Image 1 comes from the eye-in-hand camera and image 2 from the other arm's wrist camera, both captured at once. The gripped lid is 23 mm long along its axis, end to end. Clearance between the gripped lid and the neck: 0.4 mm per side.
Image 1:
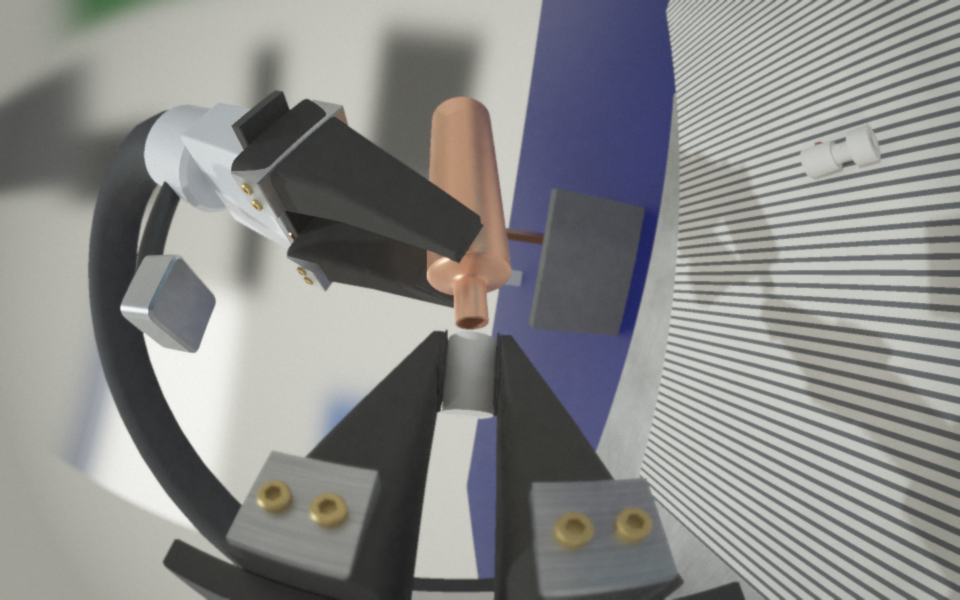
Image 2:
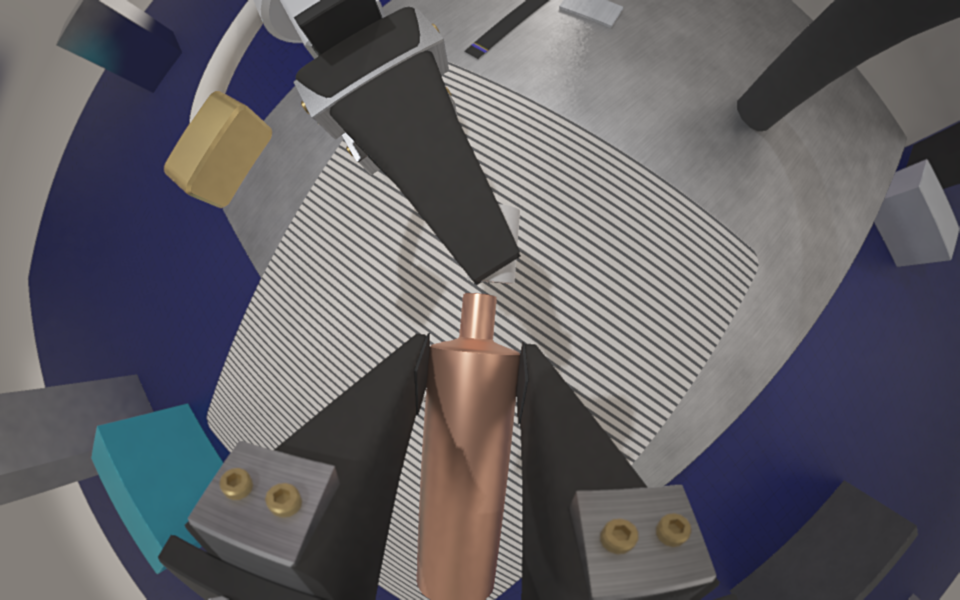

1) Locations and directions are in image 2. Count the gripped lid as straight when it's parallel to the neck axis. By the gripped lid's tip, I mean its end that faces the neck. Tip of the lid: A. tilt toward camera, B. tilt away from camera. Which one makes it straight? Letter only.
A
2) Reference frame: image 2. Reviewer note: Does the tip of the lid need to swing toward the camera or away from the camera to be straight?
The tip needs to swing 7° toward the camera.
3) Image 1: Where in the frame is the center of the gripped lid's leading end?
(472, 340)
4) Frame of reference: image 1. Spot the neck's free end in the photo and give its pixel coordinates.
(472, 323)
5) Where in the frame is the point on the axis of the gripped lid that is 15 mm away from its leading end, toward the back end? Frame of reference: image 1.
(469, 388)
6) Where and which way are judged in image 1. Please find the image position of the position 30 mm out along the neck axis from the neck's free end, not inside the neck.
(478, 423)
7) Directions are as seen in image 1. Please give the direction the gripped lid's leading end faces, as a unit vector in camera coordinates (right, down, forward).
[0.05, -0.88, 0.47]
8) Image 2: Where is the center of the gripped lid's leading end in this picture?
(490, 282)
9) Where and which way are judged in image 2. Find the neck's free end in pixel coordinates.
(479, 295)
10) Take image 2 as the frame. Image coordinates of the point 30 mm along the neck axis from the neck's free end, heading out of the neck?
(488, 202)
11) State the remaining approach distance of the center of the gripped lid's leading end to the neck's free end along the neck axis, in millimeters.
4.3 mm
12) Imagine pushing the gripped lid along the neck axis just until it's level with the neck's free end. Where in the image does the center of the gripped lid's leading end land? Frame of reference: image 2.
(489, 296)
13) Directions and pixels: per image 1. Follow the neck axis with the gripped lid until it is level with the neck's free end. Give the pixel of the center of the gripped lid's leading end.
(471, 327)
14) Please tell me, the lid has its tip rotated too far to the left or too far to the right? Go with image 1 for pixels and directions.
Too far to the right.
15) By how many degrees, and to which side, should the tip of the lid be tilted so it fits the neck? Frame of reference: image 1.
7° to the left
